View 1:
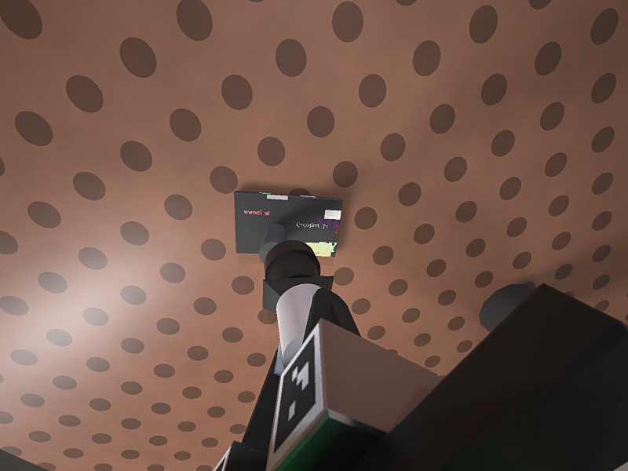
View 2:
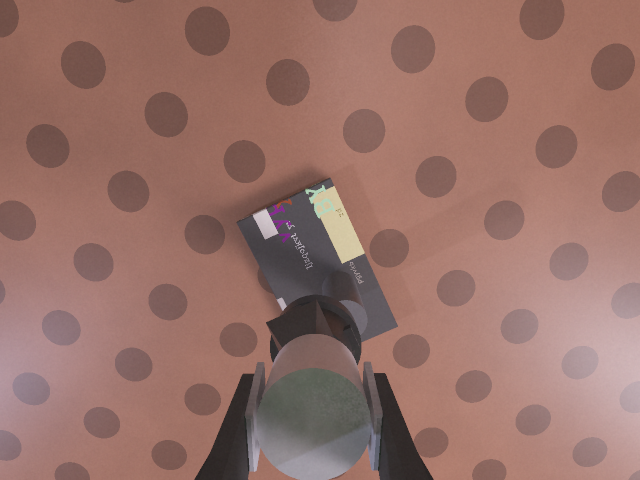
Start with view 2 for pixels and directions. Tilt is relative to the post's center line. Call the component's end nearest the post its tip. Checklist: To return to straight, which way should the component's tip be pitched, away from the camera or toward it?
The tip should be pitched 9.6° toward the camera.

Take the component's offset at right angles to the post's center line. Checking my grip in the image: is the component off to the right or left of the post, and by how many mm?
Left, 12 mm

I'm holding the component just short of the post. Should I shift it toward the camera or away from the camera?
I should shift it away from the camera.
